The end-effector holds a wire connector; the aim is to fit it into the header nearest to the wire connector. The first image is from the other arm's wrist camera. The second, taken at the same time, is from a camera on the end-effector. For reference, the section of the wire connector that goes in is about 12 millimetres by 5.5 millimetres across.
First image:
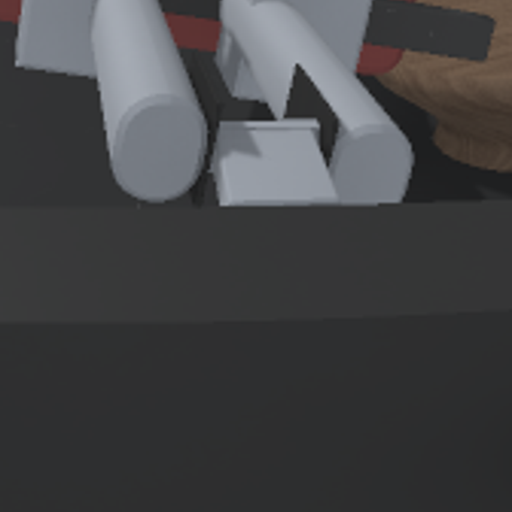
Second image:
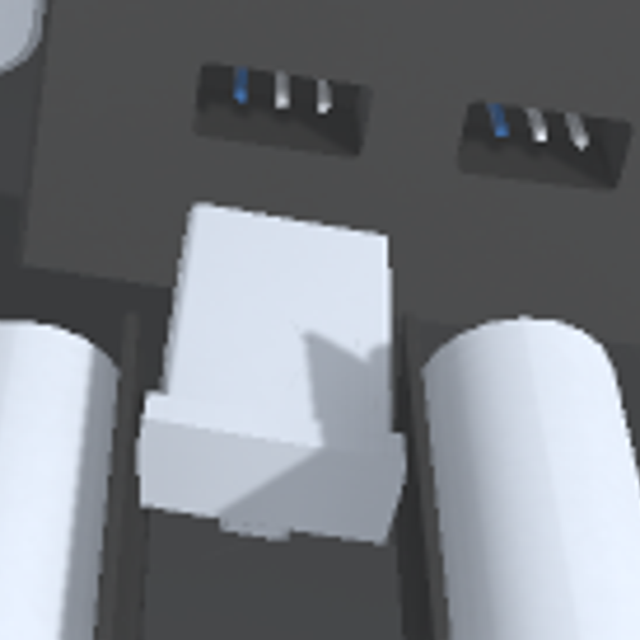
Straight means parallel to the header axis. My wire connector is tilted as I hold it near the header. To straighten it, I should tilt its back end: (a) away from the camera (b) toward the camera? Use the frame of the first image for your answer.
b
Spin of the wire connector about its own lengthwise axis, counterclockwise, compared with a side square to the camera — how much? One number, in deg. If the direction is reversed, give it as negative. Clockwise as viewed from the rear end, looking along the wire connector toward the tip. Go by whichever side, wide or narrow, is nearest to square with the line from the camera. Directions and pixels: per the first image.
17.1
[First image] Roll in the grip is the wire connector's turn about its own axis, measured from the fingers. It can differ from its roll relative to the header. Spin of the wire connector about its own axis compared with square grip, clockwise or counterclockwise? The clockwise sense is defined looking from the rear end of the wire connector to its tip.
Clockwise
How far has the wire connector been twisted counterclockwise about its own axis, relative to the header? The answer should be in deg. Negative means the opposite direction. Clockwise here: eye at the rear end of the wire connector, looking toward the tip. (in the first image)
-1.4
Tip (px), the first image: [284, 224]
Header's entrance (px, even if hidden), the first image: [317, 338]
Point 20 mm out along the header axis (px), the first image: [283, 220]
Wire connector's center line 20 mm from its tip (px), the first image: [261, 144]
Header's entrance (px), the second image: [282, 111]
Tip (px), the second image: [283, 253]
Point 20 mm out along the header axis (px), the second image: [281, 260]
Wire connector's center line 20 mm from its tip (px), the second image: [267, 478]
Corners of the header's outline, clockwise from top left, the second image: [201, 61], [375, 87], [360, 159], [190, 134]
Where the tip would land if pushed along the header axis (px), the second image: [283, 111]
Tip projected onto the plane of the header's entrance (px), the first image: [316, 338]
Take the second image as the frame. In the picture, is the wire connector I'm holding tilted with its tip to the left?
No
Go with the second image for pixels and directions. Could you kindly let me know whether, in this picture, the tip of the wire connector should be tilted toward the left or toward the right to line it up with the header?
The tip should be tilted toward the left.
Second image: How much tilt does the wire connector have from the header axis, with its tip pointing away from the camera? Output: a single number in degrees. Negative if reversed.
-3.9
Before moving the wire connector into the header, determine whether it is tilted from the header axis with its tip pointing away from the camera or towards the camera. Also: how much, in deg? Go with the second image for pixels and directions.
Towards, 3.9°
